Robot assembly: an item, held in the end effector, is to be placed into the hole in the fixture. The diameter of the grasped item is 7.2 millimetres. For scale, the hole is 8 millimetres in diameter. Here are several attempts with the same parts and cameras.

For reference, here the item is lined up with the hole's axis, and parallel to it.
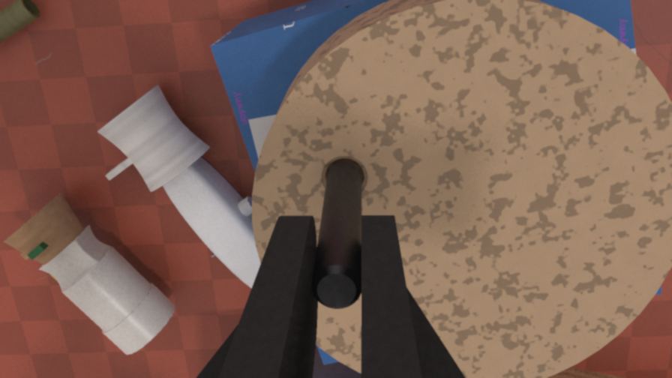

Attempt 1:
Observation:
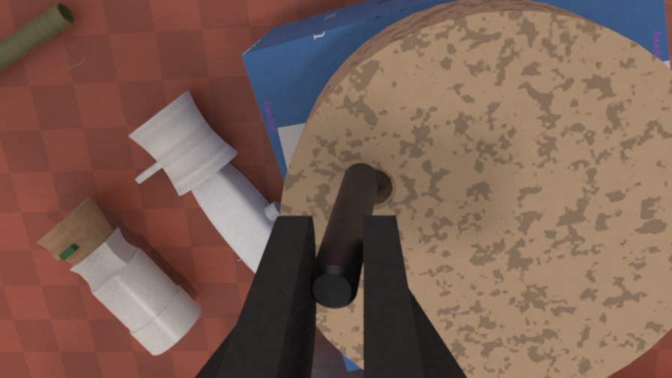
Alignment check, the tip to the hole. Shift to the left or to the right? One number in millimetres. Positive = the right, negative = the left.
+2.5
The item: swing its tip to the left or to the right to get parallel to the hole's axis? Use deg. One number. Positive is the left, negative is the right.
+3
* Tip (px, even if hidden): (361, 178)
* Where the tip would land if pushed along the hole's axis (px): (361, 177)
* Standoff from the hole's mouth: 0.3 mm

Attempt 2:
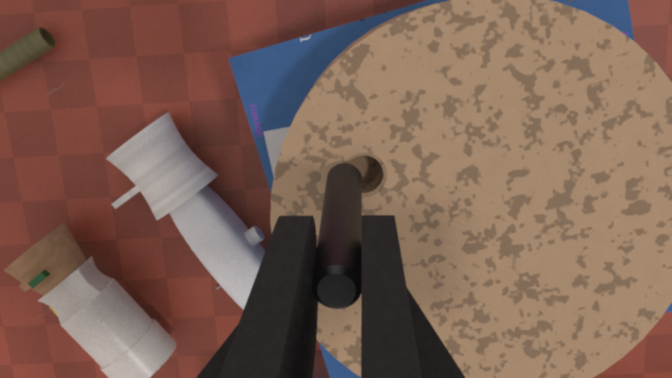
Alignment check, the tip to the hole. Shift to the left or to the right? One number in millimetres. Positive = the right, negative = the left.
+4.0
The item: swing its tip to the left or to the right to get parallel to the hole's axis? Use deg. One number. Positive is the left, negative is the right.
+1
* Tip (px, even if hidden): (344, 178)
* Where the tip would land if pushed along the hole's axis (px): (344, 176)
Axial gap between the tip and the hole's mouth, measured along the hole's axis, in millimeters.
Hard to tell when looking along the axis: about 0 to 8 mm. A look from the side would help.

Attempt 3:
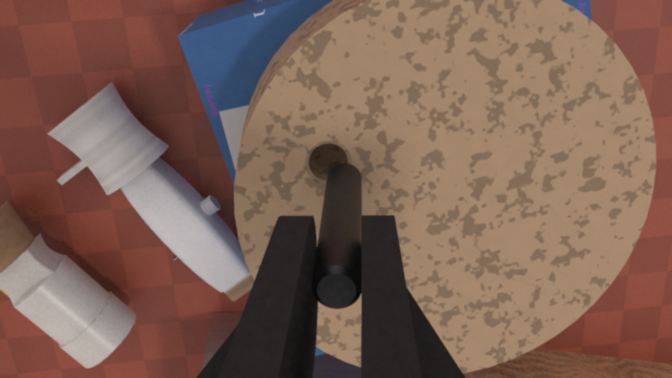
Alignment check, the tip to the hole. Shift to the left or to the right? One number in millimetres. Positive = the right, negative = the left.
-2.4
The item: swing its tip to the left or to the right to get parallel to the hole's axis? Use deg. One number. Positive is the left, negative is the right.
+7
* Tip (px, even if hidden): (344, 178)
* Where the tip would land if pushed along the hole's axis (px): (344, 177)
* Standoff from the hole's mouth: 0.5 mm

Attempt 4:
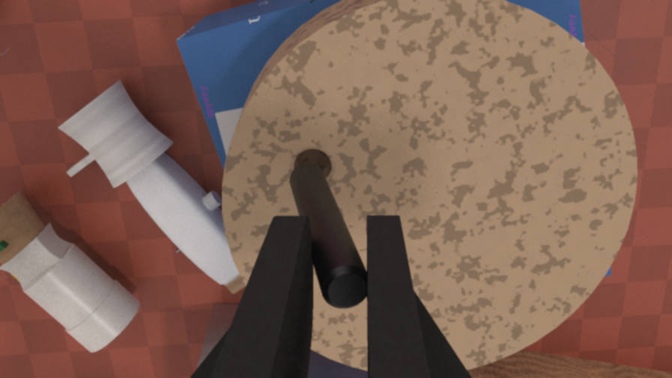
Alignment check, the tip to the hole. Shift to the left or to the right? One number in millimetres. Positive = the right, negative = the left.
+1.3
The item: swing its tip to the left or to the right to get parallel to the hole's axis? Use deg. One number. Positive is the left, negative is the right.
-8
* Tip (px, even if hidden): (306, 178)
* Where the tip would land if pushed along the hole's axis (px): (306, 169)
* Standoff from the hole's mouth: 4.7 mm

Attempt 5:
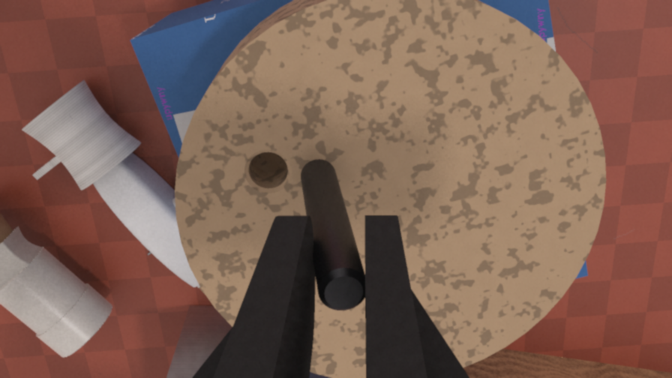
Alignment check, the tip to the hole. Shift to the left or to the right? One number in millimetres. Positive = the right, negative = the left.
-10.1
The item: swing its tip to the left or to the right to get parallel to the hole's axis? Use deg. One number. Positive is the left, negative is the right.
-5
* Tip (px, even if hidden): (317, 174)
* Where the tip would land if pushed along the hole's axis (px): (317, 173)
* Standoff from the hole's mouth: 0.4 mm

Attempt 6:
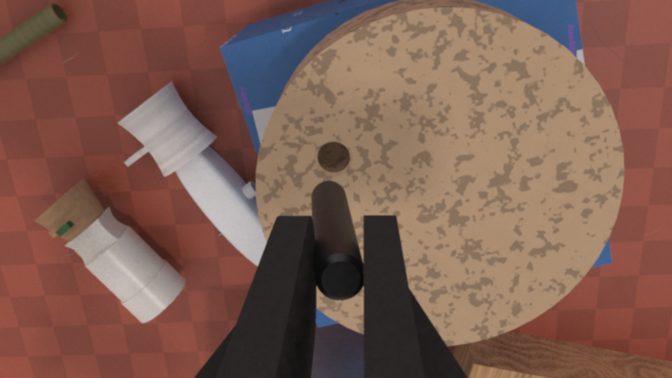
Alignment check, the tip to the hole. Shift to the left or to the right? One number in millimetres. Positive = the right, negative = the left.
0.0
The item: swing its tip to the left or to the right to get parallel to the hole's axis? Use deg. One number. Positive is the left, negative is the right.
-4
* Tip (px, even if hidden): (328, 196)
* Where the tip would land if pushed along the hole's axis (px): (333, 156)
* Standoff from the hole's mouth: 24.6 mm

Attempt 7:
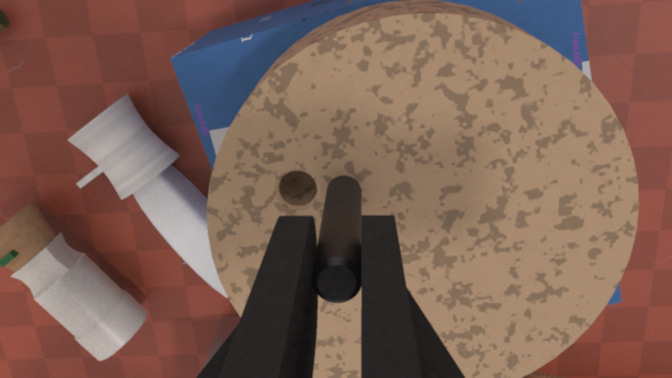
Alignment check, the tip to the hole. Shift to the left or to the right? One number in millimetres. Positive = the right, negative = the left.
-9.6
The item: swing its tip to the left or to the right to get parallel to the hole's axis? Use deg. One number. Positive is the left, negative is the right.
+1
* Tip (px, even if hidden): (344, 190)
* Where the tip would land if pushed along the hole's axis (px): (344, 190)
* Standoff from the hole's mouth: 0.4 mm
